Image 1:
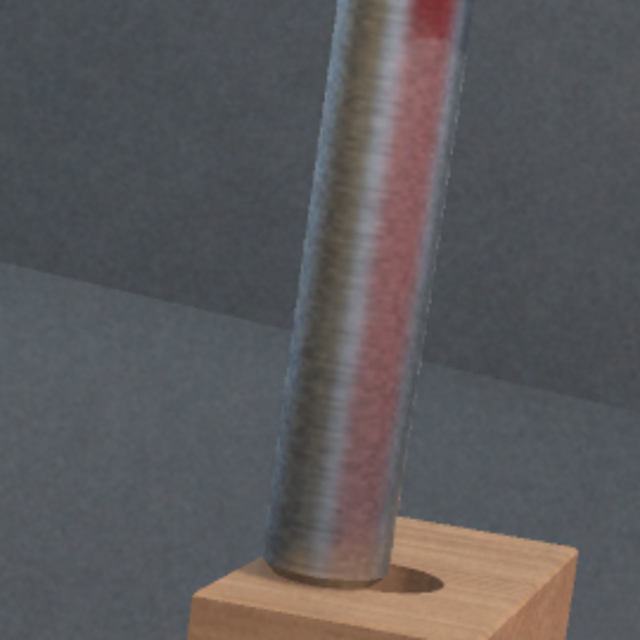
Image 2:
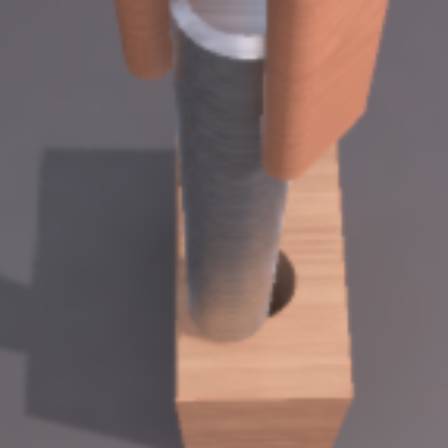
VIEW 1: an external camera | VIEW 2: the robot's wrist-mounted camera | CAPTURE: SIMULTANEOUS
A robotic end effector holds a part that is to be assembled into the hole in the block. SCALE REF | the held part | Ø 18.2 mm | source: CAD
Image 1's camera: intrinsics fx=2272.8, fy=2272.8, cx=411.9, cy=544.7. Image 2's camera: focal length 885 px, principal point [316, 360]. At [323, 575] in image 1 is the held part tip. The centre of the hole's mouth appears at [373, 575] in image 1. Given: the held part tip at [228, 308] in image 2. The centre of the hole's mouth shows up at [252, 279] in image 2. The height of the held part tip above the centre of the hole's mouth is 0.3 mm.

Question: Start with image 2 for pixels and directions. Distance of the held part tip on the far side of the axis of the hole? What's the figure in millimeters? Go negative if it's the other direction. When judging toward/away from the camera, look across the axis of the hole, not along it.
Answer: -7.6
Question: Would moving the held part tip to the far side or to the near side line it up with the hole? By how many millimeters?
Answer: 7.6 mm to the far side
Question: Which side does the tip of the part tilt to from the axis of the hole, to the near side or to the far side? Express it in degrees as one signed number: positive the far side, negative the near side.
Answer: 1
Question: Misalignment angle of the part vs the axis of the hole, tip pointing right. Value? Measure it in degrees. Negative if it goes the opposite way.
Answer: -1
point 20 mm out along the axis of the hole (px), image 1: [391, 439]
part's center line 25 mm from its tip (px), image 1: [348, 402]
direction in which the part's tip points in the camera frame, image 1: [-0.15, 0.97, 0.21]
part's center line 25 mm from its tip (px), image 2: [231, 261]
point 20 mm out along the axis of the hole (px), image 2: [254, 239]
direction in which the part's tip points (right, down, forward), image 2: [-0.11, 0.33, 0.94]
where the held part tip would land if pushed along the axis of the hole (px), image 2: [228, 308]
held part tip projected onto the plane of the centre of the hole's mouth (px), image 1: [323, 577]
